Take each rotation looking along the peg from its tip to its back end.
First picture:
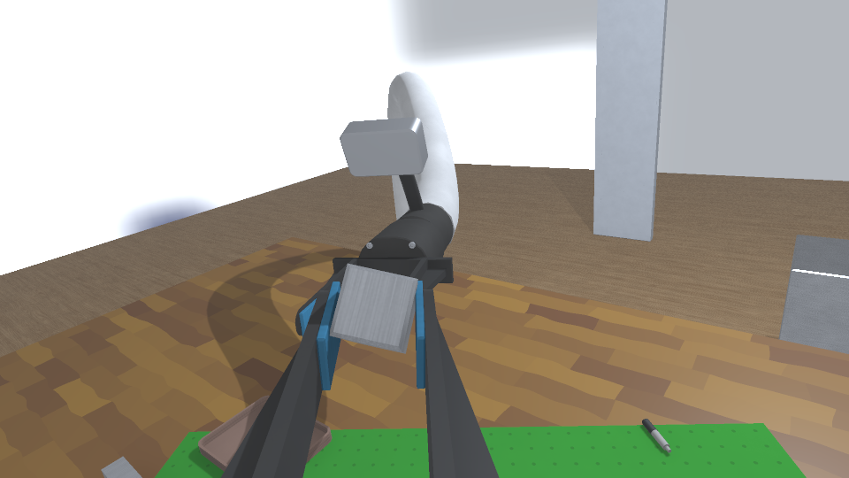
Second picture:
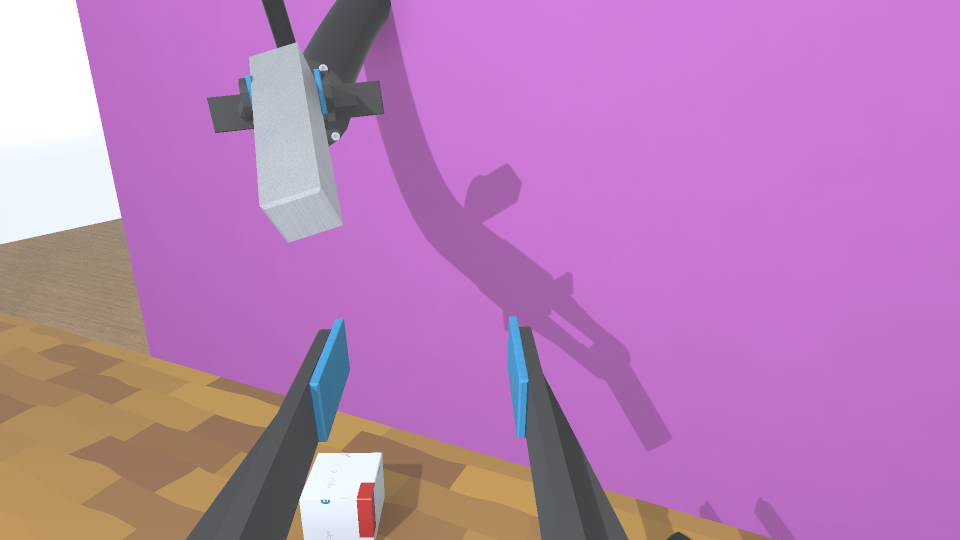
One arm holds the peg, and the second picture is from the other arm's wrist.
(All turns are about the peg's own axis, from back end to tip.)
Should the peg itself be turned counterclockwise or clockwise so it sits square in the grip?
clockwise
